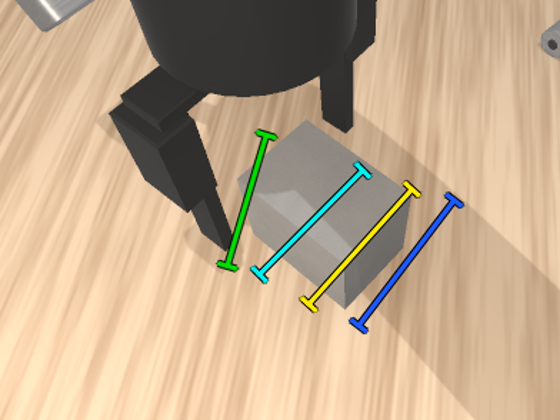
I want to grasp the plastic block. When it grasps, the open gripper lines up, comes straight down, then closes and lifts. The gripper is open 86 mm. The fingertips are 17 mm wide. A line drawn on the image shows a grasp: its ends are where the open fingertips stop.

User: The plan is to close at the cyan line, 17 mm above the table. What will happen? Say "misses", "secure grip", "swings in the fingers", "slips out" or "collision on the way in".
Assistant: secure grip
